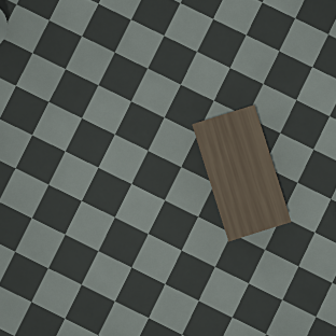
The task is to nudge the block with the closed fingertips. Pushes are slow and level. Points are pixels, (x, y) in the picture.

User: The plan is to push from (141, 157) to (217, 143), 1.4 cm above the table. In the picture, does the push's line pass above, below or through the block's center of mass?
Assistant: Above it

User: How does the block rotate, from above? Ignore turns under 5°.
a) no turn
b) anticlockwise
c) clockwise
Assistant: c
